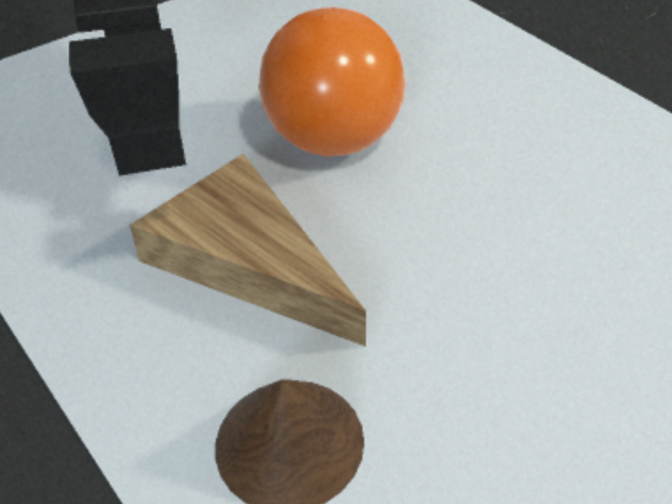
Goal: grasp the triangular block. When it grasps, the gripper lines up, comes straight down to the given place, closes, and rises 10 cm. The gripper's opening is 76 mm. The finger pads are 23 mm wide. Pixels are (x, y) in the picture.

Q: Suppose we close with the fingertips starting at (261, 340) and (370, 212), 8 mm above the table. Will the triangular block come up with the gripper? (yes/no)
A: yes
